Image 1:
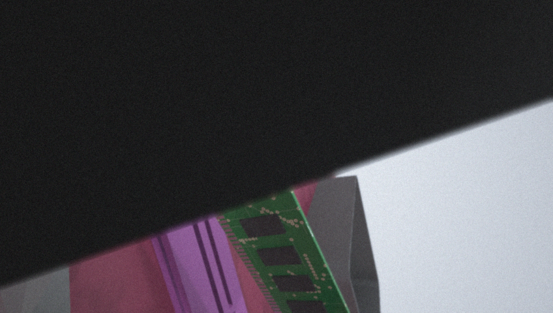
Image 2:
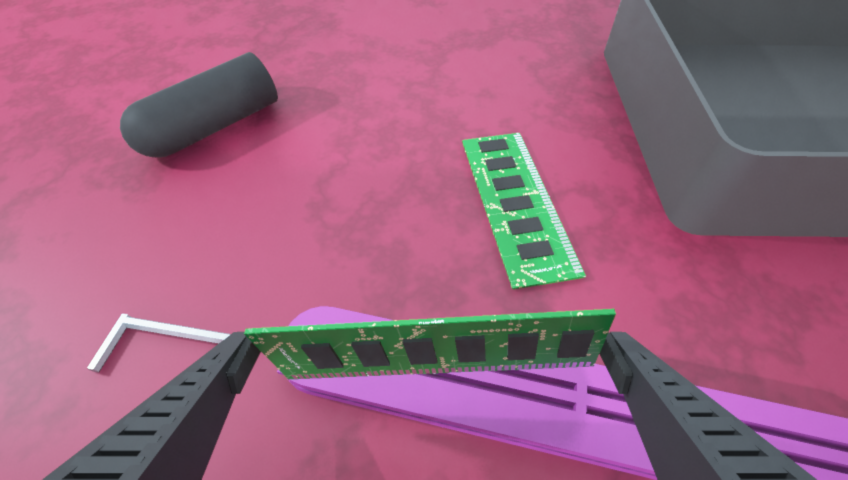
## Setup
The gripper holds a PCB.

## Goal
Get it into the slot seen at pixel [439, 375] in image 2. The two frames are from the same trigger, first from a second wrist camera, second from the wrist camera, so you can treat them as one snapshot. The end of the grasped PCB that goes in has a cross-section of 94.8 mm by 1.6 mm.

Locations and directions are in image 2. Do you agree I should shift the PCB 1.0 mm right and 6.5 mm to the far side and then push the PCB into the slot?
No. Tilt the PCB's back end 7° right, pivoting on its leading end. Twist it 13° clockwise, as seen from its back end. Then make that move, and guide it straight in.

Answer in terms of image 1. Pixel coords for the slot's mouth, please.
(195, 226)

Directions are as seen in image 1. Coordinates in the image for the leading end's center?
(227, 234)

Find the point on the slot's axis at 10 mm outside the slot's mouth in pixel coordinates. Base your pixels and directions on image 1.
(213, 226)

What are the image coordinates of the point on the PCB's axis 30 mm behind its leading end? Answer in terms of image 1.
(299, 224)

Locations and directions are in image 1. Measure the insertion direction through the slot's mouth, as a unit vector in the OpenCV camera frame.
[-0.90, 0.14, 0.42]

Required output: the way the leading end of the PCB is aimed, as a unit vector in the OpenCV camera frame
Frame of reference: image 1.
[-0.87, 0.25, 0.43]

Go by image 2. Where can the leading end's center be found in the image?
(436, 371)

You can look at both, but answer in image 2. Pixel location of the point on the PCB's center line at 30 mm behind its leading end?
(424, 326)

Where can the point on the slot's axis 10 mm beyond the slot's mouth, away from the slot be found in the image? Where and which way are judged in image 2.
(439, 365)

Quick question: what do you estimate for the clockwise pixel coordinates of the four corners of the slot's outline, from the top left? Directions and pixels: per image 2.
(317, 343), (572, 402), (572, 410), (314, 350)

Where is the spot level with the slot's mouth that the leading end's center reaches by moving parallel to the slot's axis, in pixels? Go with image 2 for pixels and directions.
(435, 393)

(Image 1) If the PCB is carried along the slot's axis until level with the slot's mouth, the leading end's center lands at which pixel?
(184, 234)

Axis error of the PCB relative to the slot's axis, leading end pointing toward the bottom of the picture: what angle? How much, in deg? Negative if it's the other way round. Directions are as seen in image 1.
6

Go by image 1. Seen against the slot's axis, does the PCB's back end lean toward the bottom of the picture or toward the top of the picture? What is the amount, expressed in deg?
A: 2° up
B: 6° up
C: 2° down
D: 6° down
B
